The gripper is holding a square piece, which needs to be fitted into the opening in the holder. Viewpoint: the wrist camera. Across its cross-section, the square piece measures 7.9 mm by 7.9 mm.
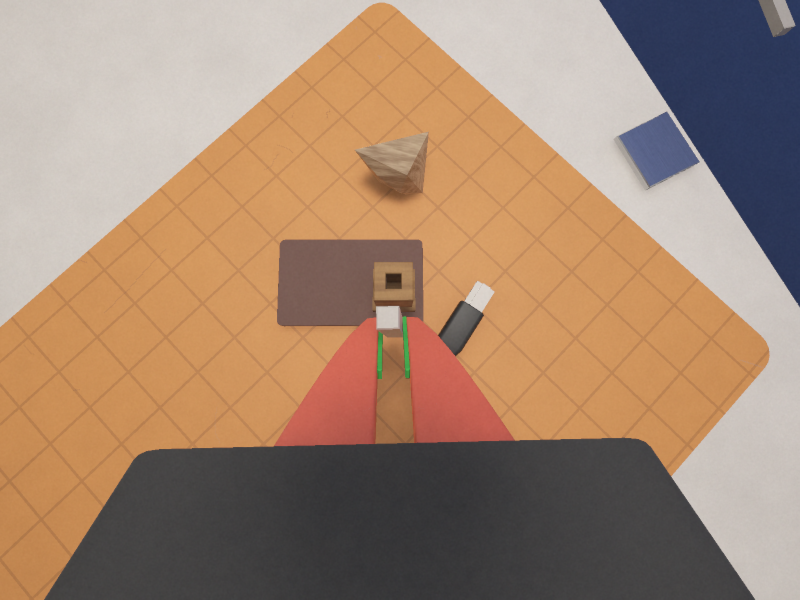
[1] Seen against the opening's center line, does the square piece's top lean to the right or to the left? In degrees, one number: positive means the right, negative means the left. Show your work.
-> Tip at (395, 329)
50 mm back along its center line: (390, 321)
If it were straight, that would be at (395, 318)
The difference has a component of 5.1 px to the left
At about 2.7 px/mm, that's 5.1 / 2.7 = 1.9 mm
Its top leans asin(1.9 / 50) = 2° that way, so its tip points to the right
Final answer: -2
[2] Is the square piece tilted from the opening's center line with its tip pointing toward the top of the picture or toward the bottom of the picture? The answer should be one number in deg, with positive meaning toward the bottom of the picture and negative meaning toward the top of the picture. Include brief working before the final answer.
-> Tip at (395, 329)
50 mm back along its center line: (390, 321)
If it were straight, that would be at (395, 318)
The difference has a component of 2.1 px toward the bottom of the picture
At about 2.69 px/mm, that's 2.1 / 2.69 = 0.8 mm
Its top leans asin(0.8 / 50) = 1° that way, so its tip points toward the top of the picture
Final answer: -1
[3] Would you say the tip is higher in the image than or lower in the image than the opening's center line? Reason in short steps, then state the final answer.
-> Tip at (395, 329), opening at (393, 281)
Gap along the axis ≈ 7.0 mm
Pushed straight in, it lands at (395, 330)
Its miss has a component of 49.6 px toward the bottom of the picture
Scale that way ≈ 1.95 px/mm
Offset = 49.6 / 1.95 = 25.4 mm
Final answer: Lower
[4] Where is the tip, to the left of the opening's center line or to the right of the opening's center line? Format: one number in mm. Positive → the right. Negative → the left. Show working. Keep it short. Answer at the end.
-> Tip at (395, 329), opening at (393, 281)
Gap along the axis ≈ 7.0 mm
Pushed straight in, it lands at (395, 330)
Its miss has a component of 2.3 px to the right
Scale that way ≈ 1.97 px/mm
Offset = 2.3 / 1.97 = 1.2 mm
Final answer: 1.2
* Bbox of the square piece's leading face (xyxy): [388, 322, 402, 336]
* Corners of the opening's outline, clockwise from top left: (385, 273), (401, 273), (401, 288), (385, 288)
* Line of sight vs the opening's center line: 11 degrees
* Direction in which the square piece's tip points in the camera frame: [0.03, 0.13, 0.99]
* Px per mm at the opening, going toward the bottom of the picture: 1.9
